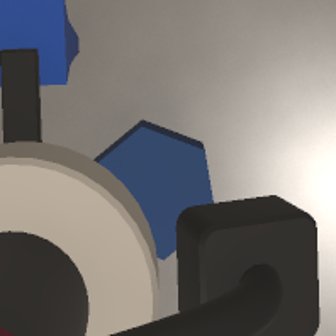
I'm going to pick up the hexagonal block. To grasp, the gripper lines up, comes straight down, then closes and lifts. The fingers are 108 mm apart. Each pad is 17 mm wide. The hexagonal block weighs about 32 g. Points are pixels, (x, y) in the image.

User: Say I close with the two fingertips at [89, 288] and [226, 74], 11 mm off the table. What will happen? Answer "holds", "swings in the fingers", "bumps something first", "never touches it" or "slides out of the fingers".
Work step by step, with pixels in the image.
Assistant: Way in: clear.
The fingers overlap it by 6 mm from their tips.
Width at the pads: 52 mm
Once gripped, the pads press on it about 10° from head-on.
Weight: about 32 g
Center of mass: [152, 188], 1 mm horizontally from the middle of where it's gripped
The pads can hold that.
Answer: holds
